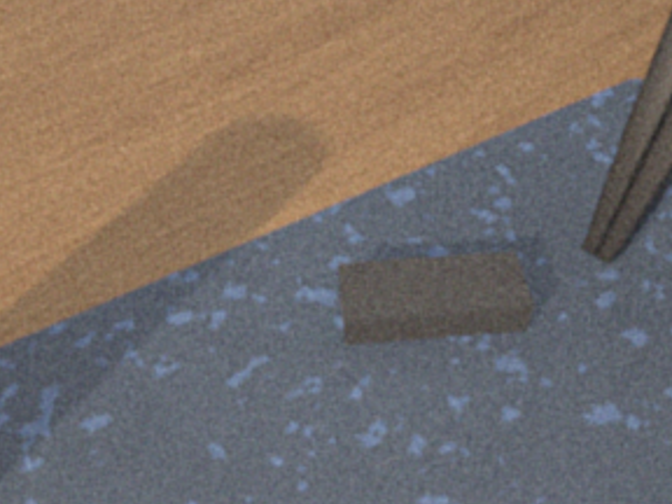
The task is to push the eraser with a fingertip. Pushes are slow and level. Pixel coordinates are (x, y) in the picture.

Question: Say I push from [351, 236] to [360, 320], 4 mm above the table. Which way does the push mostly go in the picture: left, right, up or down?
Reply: down

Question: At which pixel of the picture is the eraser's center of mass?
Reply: [432, 297]

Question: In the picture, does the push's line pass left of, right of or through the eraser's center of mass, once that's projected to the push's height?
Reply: Left of it

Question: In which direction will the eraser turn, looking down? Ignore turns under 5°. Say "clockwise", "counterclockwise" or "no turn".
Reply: counterclockwise
